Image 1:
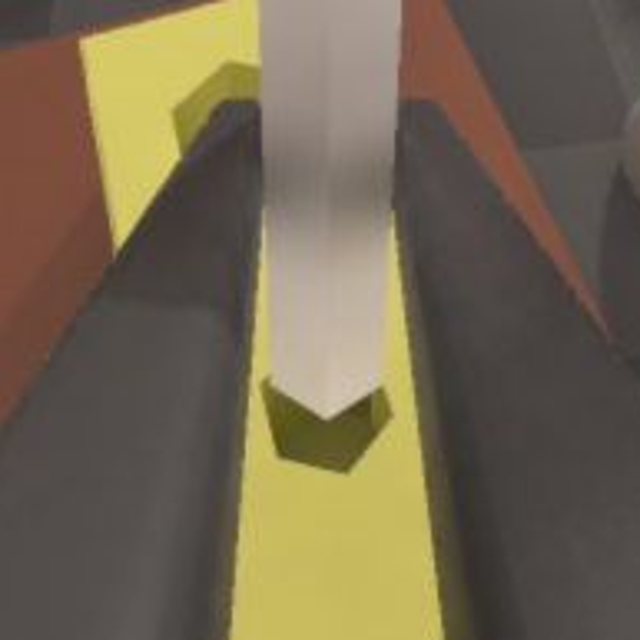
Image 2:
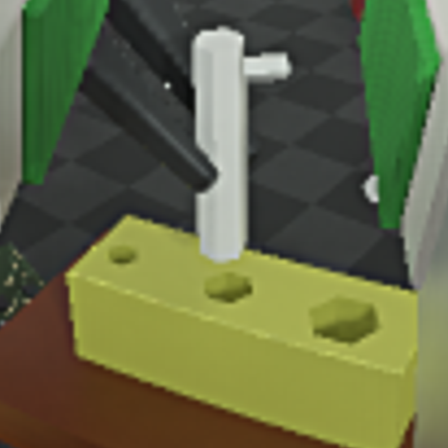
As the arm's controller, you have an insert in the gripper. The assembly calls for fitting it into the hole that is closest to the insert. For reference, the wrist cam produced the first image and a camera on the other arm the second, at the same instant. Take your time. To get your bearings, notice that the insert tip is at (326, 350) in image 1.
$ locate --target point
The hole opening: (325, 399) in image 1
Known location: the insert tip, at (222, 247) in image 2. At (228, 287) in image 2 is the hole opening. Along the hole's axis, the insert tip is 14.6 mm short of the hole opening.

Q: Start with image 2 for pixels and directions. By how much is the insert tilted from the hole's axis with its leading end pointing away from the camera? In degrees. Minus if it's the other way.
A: 3

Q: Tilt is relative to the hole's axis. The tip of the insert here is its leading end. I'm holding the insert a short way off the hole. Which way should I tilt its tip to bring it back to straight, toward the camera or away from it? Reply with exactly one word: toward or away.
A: toward

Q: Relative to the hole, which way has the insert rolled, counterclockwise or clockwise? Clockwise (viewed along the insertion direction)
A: Clockwise

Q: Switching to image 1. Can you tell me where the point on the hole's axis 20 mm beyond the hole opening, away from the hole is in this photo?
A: (320, 308)

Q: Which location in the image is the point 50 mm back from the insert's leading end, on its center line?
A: (328, 37)

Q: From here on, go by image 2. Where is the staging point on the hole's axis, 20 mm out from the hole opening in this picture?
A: (227, 234)

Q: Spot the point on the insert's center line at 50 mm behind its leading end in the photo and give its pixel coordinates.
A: (220, 105)

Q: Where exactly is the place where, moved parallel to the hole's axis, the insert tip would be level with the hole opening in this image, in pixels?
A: (223, 285)

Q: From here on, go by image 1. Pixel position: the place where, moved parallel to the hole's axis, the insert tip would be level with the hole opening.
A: (330, 415)

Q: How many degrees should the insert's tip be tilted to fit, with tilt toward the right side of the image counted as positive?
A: 2°
